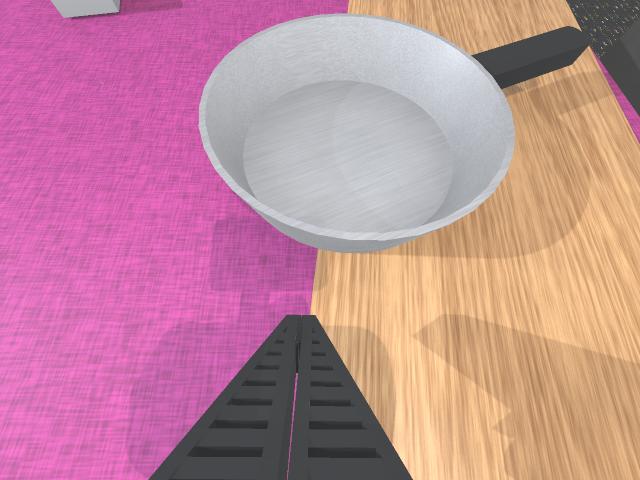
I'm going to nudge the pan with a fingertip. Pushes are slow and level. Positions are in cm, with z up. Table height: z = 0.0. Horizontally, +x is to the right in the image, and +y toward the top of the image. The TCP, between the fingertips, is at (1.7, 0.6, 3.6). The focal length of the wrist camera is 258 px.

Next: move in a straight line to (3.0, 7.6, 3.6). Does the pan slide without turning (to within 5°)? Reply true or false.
true
